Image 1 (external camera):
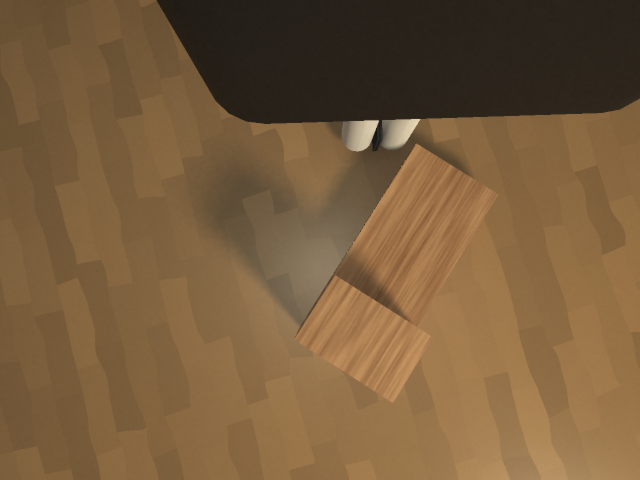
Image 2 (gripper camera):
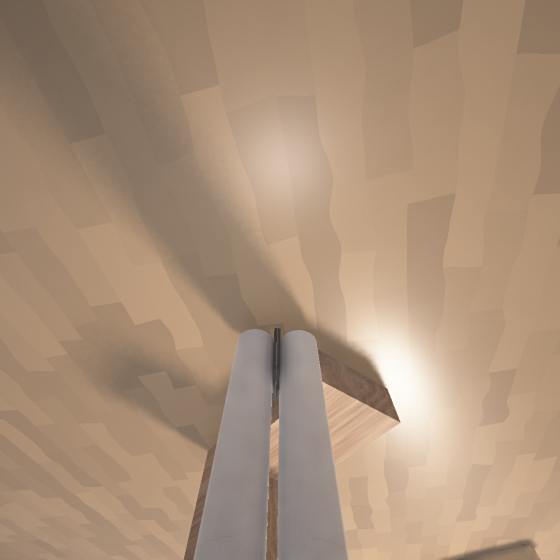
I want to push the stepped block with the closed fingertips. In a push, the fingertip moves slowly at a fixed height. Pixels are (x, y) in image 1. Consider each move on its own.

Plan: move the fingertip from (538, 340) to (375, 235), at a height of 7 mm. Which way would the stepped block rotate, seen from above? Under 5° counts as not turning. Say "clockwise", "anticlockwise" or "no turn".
anticlockwise

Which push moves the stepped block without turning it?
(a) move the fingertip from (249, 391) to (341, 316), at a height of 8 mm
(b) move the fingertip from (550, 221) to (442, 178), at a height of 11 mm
(a)

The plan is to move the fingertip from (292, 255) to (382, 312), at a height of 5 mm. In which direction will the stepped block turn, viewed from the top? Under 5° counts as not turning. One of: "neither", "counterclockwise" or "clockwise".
counterclockwise

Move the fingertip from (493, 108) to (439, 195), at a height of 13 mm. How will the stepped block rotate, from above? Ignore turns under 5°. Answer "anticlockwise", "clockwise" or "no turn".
no turn

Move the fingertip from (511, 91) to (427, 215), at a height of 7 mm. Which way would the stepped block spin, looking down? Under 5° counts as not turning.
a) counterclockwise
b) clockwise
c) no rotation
c

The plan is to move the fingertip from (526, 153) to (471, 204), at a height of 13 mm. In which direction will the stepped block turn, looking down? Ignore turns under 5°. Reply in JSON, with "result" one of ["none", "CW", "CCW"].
{"result": "none"}
